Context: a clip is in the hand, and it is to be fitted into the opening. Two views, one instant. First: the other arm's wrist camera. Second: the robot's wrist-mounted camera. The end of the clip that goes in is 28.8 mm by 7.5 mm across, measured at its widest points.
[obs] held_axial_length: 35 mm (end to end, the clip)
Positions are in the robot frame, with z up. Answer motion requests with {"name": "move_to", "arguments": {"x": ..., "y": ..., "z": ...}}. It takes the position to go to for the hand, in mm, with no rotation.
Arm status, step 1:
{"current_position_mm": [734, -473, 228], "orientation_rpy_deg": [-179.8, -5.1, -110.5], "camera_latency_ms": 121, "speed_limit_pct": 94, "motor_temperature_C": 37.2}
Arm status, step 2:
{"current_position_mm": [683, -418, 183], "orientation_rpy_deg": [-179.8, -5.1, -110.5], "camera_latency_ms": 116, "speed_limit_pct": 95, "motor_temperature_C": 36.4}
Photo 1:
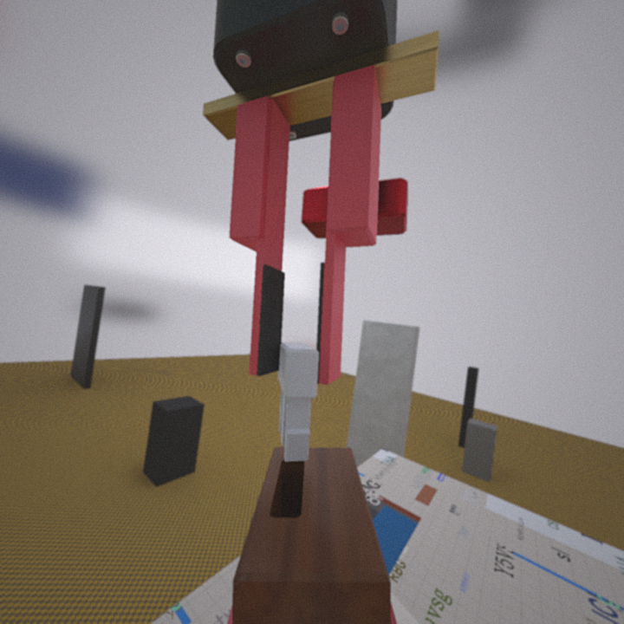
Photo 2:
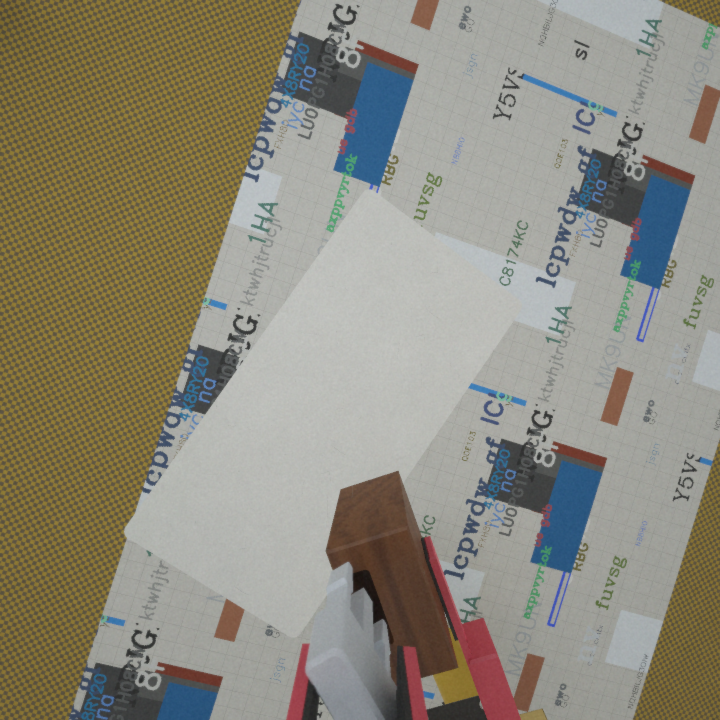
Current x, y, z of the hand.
[683, -418, 183]
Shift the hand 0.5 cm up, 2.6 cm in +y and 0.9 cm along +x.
{"name": "move_to", "arguments": {"x": 692, "y": -392, "z": 188}}
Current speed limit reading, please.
95%
